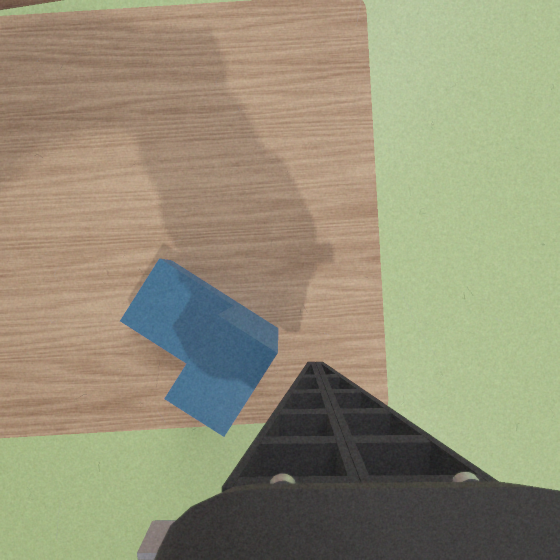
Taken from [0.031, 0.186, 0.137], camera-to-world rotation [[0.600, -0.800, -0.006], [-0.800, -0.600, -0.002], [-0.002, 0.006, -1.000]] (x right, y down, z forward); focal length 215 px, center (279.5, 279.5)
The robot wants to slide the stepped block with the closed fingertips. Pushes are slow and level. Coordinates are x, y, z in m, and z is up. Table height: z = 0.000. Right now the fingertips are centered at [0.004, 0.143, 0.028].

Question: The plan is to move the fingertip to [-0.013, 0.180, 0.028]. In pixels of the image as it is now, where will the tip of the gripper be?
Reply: [236, 356]

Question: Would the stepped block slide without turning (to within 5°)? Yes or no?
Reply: Yes

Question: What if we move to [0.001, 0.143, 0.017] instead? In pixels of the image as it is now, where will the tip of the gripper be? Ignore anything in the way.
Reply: [309, 368]

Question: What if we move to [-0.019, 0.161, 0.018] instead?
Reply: [262, 378]
